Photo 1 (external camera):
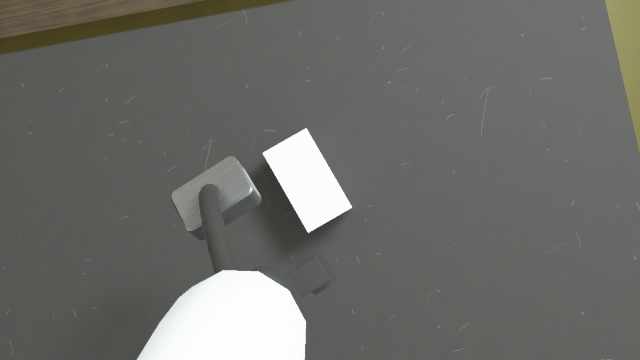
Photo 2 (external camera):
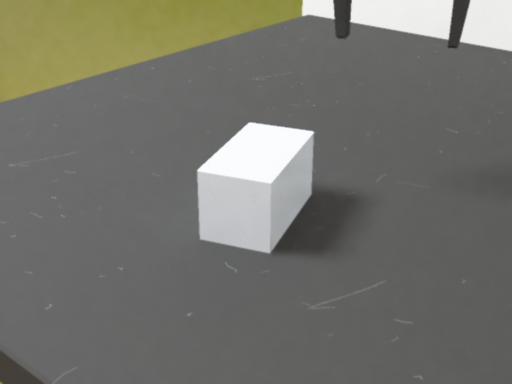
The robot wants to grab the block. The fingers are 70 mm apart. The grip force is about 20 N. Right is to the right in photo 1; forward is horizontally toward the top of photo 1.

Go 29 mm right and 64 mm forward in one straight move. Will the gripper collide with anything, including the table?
No.
